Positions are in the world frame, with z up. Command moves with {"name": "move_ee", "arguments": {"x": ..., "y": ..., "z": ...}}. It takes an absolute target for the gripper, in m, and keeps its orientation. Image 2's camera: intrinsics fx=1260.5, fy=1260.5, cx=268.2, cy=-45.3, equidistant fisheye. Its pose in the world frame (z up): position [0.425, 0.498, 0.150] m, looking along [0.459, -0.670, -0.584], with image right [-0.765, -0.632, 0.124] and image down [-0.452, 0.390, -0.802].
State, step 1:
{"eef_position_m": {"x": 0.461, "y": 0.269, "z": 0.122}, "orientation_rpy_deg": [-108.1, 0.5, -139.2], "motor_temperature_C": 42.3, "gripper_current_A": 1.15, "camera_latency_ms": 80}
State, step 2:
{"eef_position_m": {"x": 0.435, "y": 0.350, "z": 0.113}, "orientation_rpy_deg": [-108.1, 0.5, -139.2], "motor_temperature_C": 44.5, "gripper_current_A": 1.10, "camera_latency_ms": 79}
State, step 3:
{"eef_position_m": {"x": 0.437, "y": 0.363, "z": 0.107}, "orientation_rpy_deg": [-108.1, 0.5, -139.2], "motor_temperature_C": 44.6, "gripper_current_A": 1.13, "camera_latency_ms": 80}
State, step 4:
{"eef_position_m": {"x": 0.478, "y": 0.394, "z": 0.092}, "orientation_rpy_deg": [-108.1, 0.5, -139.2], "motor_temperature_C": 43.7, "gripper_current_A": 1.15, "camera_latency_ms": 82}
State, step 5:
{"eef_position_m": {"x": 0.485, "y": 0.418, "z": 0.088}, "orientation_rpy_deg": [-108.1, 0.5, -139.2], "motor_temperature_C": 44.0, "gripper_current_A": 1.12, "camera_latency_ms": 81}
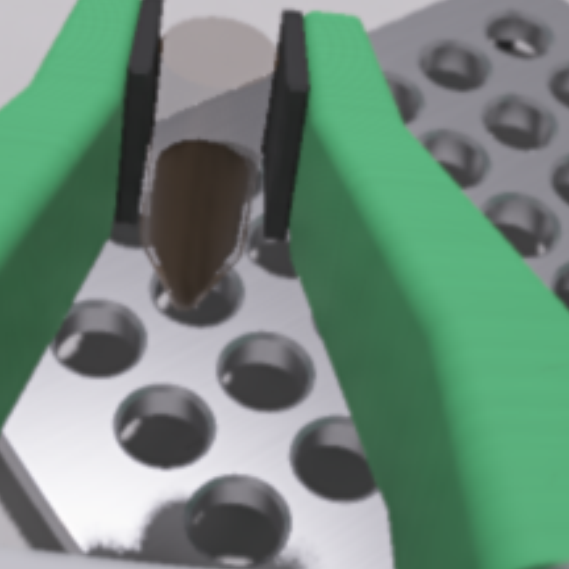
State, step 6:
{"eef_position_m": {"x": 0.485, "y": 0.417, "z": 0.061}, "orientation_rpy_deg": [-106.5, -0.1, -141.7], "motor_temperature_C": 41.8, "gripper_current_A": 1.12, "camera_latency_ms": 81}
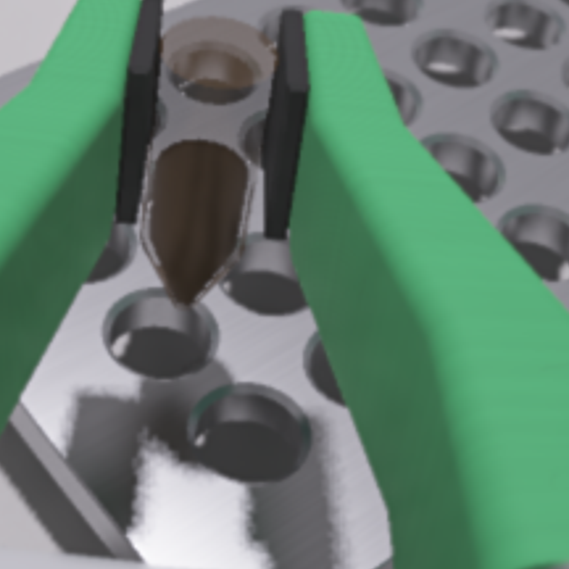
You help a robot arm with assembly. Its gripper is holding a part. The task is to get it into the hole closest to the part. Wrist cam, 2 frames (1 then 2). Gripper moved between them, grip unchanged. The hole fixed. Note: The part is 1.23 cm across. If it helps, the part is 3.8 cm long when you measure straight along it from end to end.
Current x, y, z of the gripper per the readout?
{"x": 0.485, "y": 0.417, "z": 0.061}
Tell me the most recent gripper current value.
1.12 A
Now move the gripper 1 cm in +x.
{"name": "move_ee", "arguments": {"x": 0.495, "y": 0.417, "z": 0.061}}
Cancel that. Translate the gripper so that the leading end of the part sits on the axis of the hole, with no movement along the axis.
{"name": "move_ee", "arguments": {"x": 0.489, "y": 0.416, "z": 0.061}}
